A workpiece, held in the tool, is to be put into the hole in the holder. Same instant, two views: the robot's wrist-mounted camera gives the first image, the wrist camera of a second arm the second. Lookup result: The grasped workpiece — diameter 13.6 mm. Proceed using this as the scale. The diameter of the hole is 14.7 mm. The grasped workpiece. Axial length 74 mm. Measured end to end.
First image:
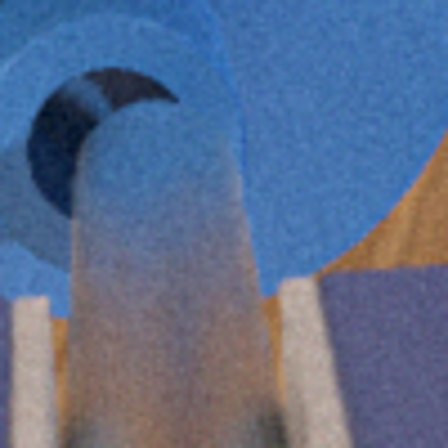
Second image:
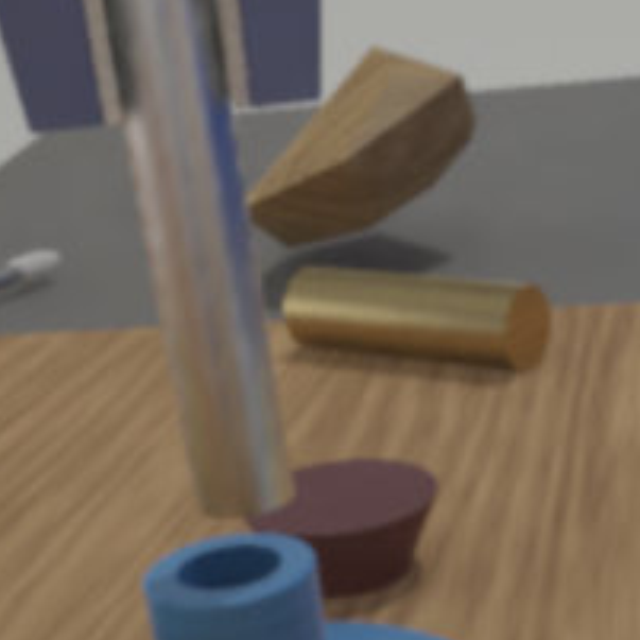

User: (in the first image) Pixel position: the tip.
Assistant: (156, 179)

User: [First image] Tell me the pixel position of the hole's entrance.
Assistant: (111, 149)

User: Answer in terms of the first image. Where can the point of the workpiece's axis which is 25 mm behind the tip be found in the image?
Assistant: (163, 282)

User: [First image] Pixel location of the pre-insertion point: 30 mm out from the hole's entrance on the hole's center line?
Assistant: (118, 264)

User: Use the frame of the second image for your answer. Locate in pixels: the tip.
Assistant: (244, 498)

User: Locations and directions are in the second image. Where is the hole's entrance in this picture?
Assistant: (229, 566)

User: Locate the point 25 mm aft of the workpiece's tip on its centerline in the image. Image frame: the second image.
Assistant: (214, 325)

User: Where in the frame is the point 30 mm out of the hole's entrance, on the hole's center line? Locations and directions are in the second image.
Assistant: (195, 361)

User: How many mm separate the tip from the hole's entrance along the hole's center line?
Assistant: 9.6 mm

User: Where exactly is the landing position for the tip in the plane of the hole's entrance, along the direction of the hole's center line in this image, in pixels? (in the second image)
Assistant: (254, 561)

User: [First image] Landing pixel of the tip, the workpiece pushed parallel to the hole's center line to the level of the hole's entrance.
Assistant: (152, 146)

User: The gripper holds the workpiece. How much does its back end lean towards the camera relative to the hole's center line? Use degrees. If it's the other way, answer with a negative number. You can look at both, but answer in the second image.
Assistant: 0

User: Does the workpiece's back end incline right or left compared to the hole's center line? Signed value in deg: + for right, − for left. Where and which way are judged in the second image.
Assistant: -1
